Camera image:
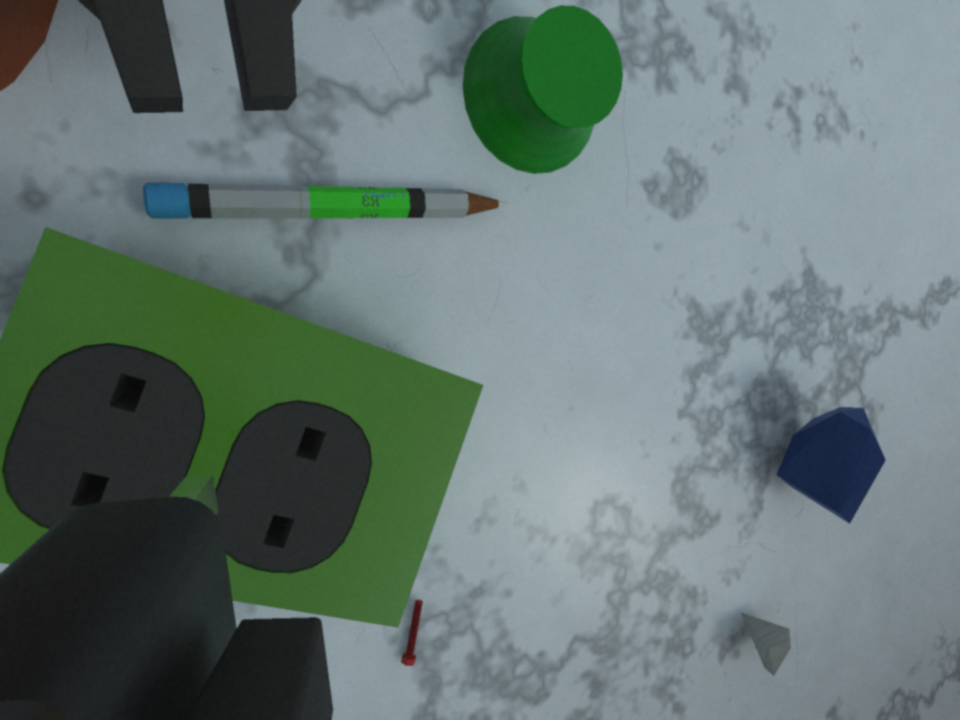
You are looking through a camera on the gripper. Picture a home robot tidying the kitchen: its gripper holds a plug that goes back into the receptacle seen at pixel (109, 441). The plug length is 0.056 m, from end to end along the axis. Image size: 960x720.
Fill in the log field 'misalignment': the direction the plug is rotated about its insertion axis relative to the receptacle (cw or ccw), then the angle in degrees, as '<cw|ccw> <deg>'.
ccw 25
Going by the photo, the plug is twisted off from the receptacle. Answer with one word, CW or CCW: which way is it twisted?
CCW
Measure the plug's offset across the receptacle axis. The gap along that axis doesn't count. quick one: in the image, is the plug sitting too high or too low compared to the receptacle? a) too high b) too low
b
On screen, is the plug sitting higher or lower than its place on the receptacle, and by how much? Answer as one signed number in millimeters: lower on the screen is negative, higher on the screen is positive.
-11.2 mm
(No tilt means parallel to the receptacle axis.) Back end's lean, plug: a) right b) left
b
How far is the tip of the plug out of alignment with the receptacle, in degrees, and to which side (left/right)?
14 degrees, right
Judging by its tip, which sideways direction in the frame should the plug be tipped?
Left
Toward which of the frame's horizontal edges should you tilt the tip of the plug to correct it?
Toward the bottom edge
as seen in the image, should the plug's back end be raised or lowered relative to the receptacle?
it should be raised.
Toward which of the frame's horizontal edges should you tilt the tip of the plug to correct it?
Toward the bottom edge
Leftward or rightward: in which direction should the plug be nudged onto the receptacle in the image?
Leftward
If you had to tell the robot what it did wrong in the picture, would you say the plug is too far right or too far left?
I'd say it's too far right.
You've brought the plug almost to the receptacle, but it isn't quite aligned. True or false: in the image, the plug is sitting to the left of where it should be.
False
